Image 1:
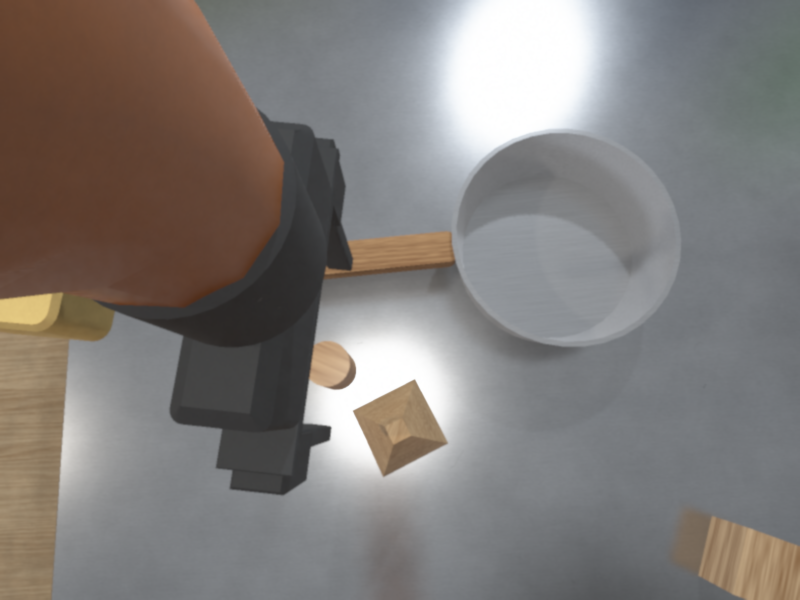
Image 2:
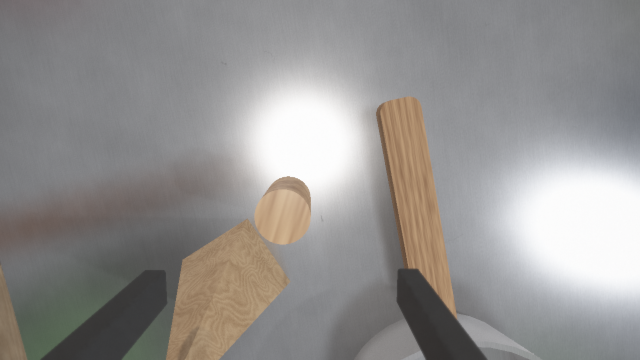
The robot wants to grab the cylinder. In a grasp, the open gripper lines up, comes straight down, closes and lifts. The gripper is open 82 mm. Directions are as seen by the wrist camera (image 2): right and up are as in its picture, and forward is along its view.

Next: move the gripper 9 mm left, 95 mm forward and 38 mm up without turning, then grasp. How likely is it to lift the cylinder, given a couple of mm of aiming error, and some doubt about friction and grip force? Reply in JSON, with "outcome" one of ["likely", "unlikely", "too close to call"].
{"outcome": "too close to call"}

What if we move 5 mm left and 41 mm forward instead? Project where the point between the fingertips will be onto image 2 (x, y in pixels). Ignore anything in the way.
[281, 261]

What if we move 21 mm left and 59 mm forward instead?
[252, 254]
